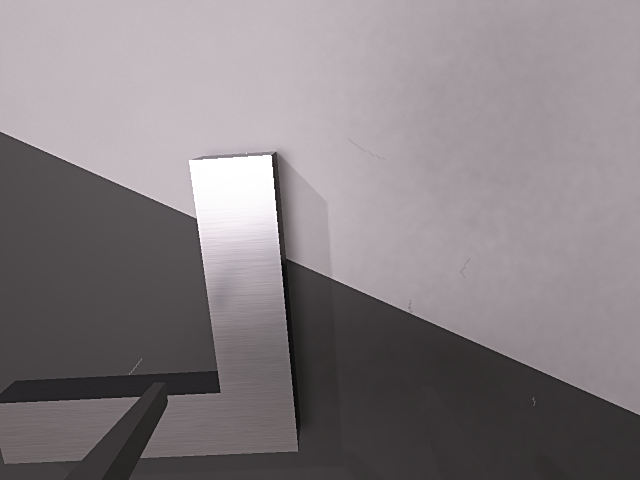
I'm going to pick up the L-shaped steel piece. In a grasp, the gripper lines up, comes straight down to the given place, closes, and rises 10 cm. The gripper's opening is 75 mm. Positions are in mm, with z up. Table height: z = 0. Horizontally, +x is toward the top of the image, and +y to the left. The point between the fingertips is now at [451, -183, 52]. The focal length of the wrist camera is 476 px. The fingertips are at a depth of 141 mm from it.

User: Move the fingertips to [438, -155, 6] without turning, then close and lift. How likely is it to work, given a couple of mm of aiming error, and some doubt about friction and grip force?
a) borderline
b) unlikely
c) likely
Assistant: c
